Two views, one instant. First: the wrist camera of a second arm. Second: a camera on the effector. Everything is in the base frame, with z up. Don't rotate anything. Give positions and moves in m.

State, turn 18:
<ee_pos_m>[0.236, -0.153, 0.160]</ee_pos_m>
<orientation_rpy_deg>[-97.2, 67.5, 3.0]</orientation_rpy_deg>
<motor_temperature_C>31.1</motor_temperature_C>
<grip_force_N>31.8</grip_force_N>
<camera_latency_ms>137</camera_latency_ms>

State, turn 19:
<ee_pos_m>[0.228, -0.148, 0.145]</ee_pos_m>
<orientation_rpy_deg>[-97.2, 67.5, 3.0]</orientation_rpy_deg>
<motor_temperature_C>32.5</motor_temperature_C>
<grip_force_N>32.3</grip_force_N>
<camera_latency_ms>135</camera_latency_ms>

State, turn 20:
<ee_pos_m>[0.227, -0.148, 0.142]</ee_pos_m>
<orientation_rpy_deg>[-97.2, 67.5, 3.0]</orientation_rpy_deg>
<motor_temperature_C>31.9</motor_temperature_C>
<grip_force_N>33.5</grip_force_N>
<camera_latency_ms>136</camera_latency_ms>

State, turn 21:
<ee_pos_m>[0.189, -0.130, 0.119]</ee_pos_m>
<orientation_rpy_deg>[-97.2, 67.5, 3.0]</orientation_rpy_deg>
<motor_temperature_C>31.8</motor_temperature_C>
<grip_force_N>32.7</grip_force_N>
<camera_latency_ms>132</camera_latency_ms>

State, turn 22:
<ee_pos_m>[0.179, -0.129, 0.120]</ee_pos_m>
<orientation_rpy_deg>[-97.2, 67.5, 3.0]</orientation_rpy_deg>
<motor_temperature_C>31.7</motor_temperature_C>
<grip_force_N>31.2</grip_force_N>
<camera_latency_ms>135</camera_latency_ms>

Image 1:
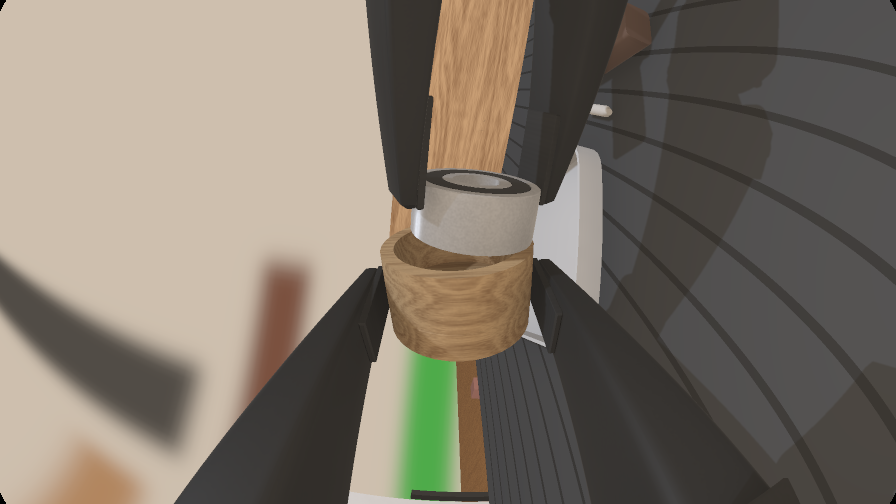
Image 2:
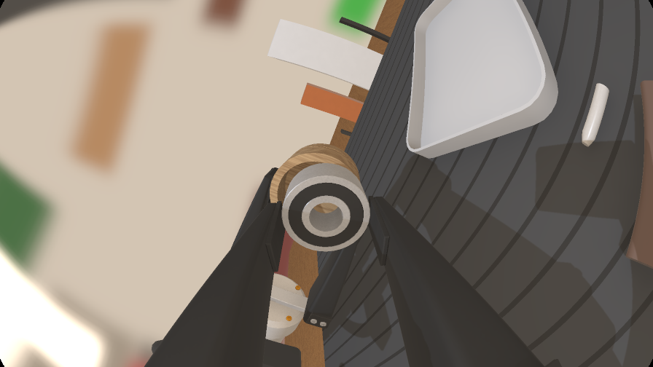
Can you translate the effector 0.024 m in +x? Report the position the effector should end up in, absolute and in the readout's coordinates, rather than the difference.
[0.203, -0.129, 0.120]
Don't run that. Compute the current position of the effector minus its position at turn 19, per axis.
[-0.049, 0.019, -0.025]
